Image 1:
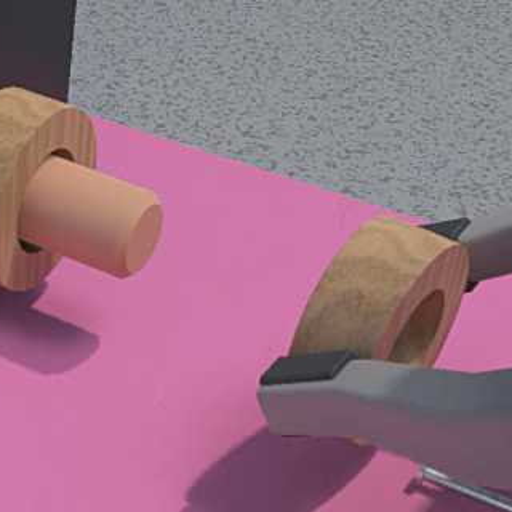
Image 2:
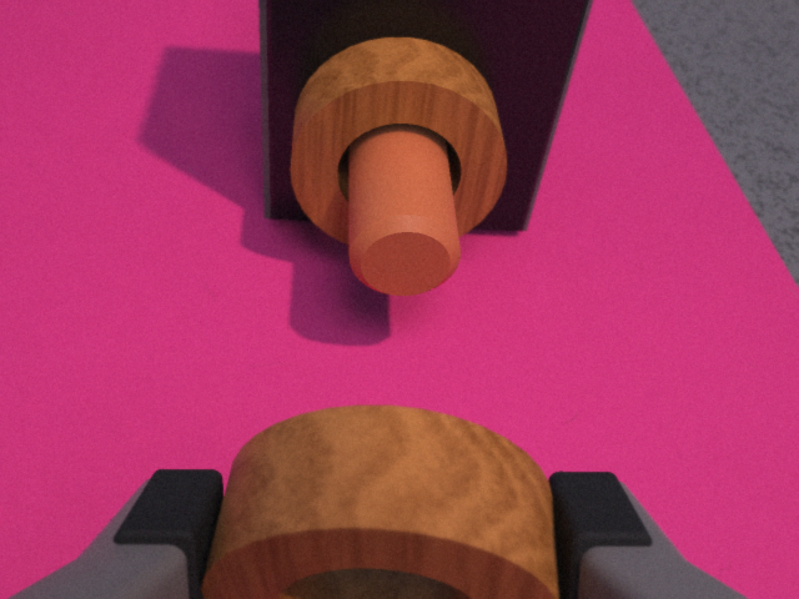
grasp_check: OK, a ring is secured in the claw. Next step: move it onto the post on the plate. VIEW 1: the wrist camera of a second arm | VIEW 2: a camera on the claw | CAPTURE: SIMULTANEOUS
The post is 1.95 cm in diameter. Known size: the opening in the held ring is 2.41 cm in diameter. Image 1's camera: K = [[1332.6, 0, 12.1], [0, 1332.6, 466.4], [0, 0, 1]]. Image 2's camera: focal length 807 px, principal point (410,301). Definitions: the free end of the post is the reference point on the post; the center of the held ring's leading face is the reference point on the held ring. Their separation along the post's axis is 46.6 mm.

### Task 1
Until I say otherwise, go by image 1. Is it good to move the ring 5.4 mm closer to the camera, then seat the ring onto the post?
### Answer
No. That move goes the wrong way. Tilt the ring's back end 3° up in the image and 6° farther from the camera, pivoting on its leading end. Move the ring 5.4 mm farther from the camera. Then slide it straight on.
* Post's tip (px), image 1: (144,238)
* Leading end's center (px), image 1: (341,315)
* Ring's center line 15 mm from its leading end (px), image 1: (410,346)
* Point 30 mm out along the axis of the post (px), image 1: (272,287)
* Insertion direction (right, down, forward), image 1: [-0.83, -0.40, 0.39]
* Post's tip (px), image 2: (405,265)
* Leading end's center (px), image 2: (389,498)
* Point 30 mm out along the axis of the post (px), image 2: (415,407)
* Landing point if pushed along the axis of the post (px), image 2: (380,252)
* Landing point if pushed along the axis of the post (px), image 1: (135,236)

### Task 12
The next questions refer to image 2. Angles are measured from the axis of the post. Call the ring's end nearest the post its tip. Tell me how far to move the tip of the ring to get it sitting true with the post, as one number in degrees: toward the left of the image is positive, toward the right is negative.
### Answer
6°

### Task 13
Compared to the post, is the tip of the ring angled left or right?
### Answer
Right.

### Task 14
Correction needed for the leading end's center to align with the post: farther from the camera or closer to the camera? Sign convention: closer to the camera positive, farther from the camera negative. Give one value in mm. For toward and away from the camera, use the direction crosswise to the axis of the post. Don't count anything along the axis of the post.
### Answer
-3.3

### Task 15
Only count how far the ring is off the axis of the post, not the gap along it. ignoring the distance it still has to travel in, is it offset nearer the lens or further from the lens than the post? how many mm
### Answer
nearer the lens, 3.3 mm
